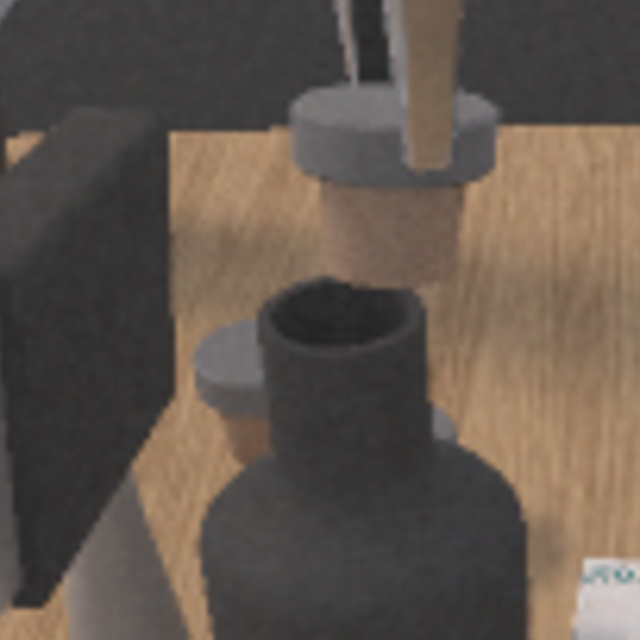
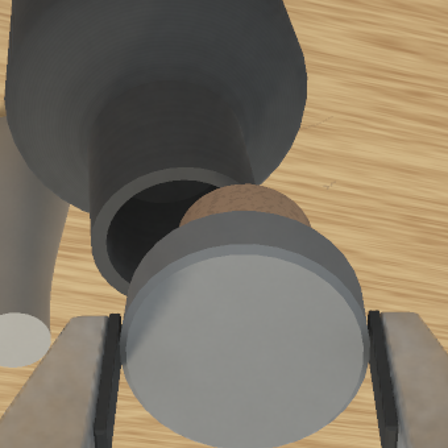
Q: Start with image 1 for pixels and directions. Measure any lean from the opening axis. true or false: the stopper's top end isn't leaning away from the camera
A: false

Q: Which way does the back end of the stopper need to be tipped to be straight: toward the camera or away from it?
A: The back end needs to be tipped toward the camera.

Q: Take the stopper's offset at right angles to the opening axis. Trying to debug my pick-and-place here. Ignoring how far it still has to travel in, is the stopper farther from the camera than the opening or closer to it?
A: Closer

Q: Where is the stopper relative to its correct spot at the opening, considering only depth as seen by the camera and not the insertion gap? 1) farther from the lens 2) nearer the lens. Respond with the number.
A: 2

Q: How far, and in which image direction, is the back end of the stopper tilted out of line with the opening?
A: 6° to the right

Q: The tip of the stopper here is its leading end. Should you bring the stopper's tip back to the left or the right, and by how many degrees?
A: The right, 6°

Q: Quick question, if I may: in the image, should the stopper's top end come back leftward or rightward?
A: It should come back 6° leftward.

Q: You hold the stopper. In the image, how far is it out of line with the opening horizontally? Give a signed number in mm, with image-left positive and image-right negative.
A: -9 mm

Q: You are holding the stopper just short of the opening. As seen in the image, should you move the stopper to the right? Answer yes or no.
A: No
